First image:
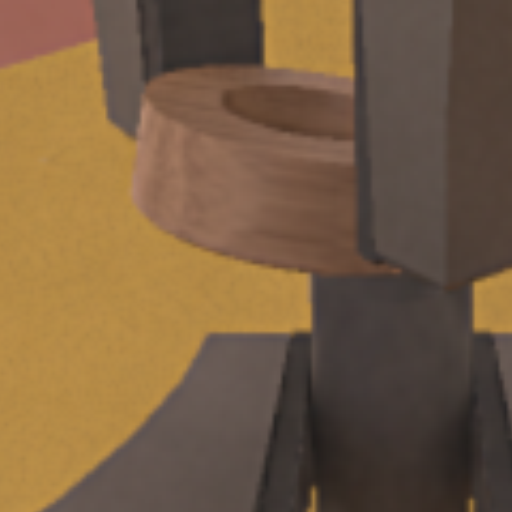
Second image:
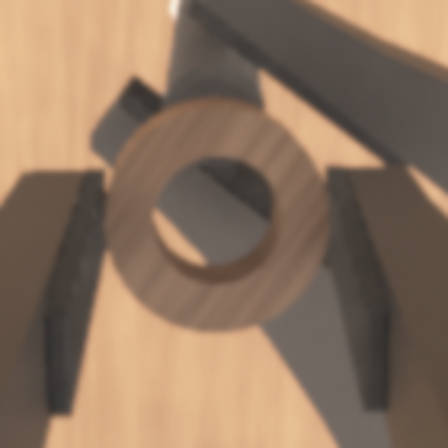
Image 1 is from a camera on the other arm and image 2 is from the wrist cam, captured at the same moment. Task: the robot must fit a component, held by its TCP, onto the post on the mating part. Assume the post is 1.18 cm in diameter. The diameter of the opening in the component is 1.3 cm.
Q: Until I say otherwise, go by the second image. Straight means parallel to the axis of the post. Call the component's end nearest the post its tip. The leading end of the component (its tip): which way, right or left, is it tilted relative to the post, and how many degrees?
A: Left, 4°

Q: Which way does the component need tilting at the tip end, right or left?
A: Right

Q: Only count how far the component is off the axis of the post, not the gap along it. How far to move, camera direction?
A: 7.9 mm toward the camera.

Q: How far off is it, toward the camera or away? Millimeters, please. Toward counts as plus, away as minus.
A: -7.9 mm

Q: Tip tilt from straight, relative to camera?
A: 9° away from the camera.
